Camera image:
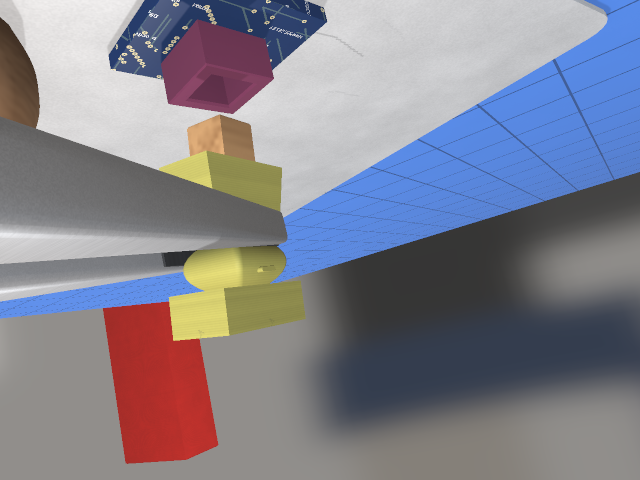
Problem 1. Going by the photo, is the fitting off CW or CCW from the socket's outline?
It's off 15° CW.
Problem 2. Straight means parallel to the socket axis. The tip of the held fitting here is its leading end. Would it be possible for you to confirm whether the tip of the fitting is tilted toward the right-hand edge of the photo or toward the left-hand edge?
It is tilted toward the right-hand edge.
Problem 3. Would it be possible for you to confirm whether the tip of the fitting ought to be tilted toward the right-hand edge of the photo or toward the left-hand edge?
It ought to be tilted toward the left-hand edge.
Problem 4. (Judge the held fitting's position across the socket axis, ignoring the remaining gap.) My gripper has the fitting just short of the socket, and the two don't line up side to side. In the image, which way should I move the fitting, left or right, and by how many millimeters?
Right, 2.3 mm
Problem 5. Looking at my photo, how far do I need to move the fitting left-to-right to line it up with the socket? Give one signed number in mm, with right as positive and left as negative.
+2.3 mm
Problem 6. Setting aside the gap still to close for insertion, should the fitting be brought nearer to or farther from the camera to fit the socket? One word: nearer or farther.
farther
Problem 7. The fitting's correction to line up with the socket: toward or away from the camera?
Away
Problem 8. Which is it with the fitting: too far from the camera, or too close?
Too close to the camera, 3.4 mm.
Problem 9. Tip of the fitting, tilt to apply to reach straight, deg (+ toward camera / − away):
-5°
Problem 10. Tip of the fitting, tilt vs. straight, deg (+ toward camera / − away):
5°
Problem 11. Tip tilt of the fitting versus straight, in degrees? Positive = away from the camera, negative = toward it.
-5°
